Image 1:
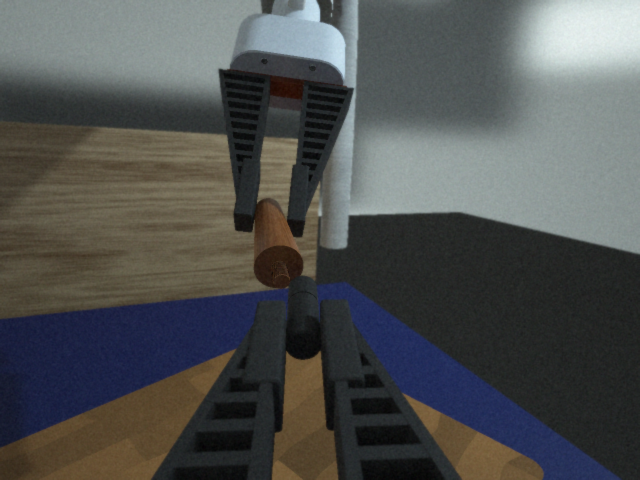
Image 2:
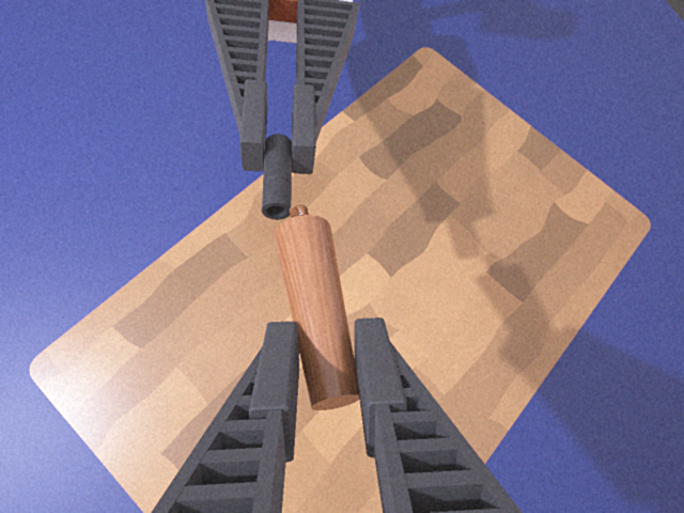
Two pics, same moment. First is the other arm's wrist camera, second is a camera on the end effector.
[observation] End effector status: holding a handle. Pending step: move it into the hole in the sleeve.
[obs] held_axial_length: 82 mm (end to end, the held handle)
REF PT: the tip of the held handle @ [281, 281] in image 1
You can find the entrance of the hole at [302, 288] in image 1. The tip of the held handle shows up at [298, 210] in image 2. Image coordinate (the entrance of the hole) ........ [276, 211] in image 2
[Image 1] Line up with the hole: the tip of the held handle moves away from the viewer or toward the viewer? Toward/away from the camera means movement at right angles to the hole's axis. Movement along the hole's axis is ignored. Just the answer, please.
away
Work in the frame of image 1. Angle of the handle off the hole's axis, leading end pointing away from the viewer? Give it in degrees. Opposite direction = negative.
4
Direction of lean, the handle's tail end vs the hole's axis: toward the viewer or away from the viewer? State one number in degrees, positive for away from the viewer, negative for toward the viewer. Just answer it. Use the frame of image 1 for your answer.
-4
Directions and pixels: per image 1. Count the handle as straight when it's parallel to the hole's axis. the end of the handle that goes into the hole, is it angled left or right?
right
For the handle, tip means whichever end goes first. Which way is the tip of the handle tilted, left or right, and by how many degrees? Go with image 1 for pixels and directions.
Right, 9 degrees
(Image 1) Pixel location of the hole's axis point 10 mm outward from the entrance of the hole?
[302, 277]
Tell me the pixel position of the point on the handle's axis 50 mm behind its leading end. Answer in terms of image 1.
[272, 232]
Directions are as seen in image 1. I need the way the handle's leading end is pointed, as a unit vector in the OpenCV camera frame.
[0.19, 0.46, -0.87]
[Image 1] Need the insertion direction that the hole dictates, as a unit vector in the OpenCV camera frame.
[0.05, 0.39, -0.92]
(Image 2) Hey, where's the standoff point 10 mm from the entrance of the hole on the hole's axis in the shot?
[275, 231]
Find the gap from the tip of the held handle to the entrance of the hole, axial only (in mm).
0.8 mm
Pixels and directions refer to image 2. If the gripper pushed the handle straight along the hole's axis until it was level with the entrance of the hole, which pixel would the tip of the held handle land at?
[298, 208]
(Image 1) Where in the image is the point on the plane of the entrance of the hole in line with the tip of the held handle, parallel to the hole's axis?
[281, 282]
